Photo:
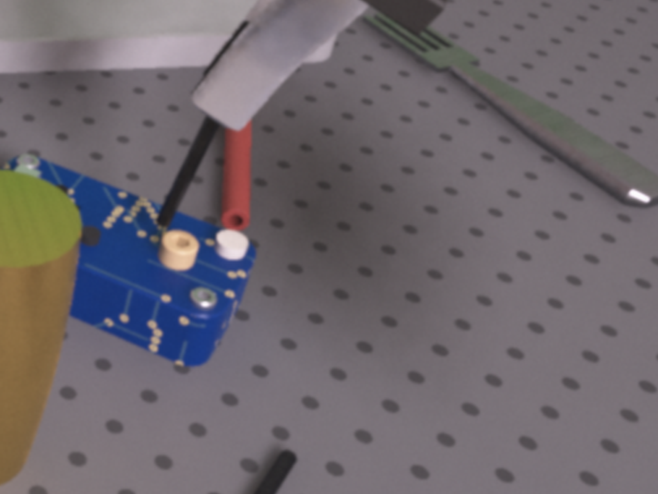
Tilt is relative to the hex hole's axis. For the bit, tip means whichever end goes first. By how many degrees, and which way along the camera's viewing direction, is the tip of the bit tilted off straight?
8° toward the camera

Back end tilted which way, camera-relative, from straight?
Away from the camera.

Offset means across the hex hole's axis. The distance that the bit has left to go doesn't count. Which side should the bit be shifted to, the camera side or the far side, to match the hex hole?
The camera side, 2.7 mm.

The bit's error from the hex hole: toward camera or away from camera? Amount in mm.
Away from camera, 2.7 mm.

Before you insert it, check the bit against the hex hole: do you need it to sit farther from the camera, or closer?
Closer

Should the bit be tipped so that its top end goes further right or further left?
left

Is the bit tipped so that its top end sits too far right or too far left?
right

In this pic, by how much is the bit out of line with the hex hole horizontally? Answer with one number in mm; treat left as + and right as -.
+5.3 mm

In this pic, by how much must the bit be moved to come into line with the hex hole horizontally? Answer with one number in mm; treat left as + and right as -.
-5.3 mm

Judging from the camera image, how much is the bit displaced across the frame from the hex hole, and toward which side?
5.3 mm toward the left
